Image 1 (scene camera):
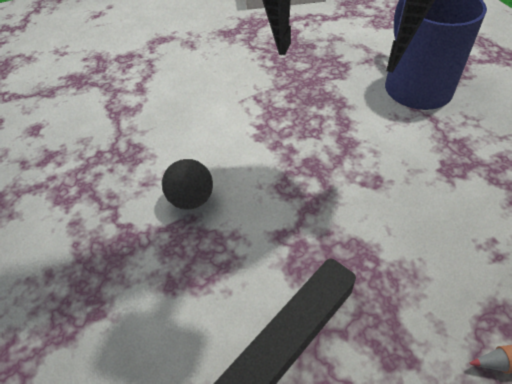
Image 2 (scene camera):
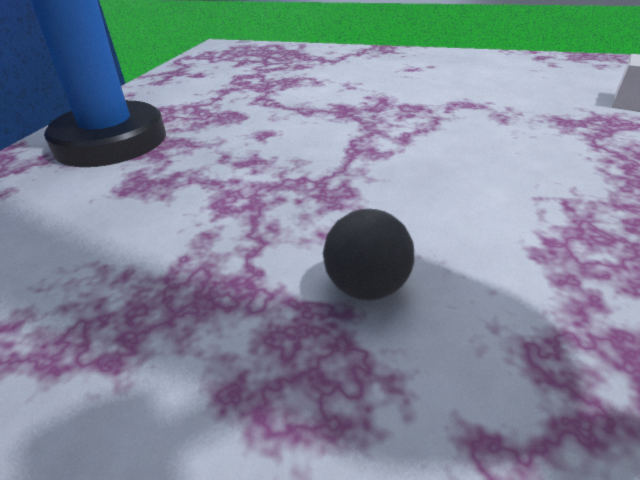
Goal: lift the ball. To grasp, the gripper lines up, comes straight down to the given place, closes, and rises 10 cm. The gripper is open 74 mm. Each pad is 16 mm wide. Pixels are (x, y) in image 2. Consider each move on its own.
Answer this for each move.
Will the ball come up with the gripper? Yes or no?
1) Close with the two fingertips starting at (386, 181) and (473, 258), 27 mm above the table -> No
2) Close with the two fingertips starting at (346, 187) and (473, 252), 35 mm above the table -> No
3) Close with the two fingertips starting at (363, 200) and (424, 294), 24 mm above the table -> Yes
